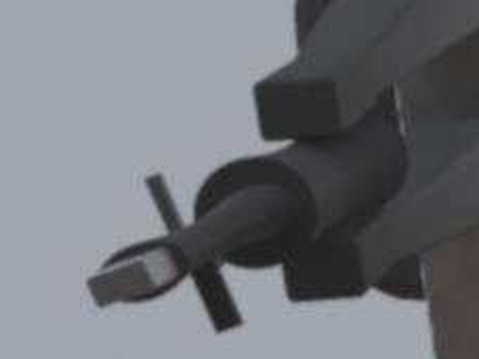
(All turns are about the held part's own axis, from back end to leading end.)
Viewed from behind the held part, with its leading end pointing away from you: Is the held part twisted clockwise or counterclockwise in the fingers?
Clockwise
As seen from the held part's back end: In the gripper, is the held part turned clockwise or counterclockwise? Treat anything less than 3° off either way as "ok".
Clockwise
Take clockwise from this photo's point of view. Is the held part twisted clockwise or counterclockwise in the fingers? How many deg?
Counterclockwise, 16°
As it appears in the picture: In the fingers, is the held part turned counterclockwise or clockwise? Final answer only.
Counterclockwise
